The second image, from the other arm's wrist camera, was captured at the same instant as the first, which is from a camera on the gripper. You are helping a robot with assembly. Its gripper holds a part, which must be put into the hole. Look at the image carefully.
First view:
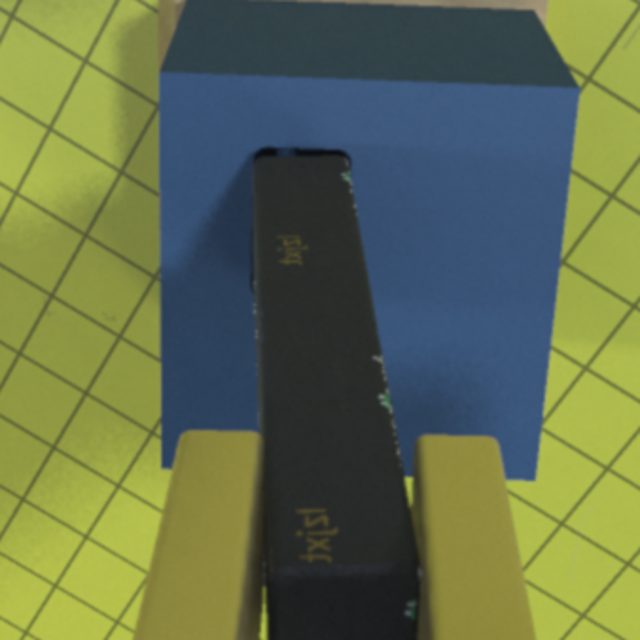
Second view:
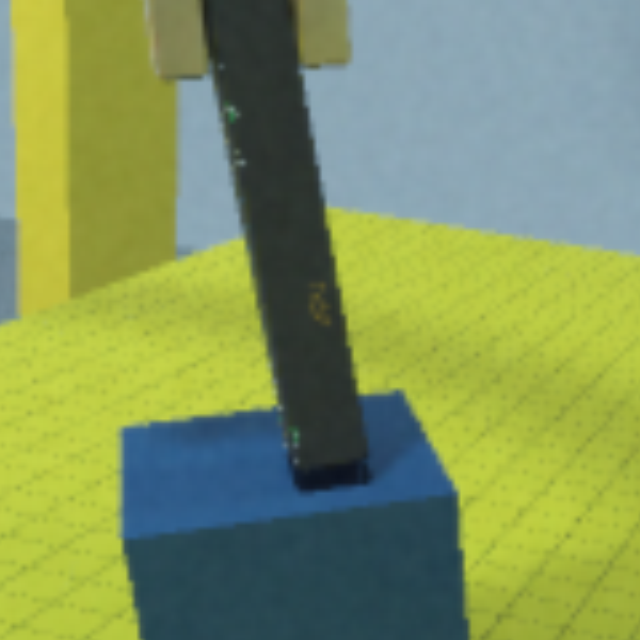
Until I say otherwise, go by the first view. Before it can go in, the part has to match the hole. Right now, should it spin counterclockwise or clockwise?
clockwise

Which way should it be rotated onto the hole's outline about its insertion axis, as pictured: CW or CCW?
CW

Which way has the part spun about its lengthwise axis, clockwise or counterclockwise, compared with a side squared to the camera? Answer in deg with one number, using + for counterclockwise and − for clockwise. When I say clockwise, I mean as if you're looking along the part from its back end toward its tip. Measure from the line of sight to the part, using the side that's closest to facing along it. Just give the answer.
-6

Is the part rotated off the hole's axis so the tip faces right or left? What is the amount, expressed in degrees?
4° left

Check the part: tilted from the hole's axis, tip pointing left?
yes

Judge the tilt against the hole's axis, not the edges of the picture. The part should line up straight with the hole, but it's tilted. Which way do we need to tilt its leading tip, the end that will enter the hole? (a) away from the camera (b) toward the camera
a
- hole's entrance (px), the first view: (300, 225)
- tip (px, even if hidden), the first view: (300, 228)
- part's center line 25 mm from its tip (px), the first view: (309, 317)
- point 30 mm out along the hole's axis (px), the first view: (296, 313)
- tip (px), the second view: (326, 452)
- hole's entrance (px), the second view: (328, 467)
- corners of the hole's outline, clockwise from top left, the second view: (284, 452), (357, 442), (375, 483), (297, 494)
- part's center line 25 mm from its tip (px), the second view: (301, 317)
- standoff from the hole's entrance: 3.3 mm
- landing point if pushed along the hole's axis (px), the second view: (328, 469)
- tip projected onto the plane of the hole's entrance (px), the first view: (300, 219)

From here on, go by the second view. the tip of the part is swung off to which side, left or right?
right

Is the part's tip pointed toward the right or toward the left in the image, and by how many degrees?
Toward the right, 4°
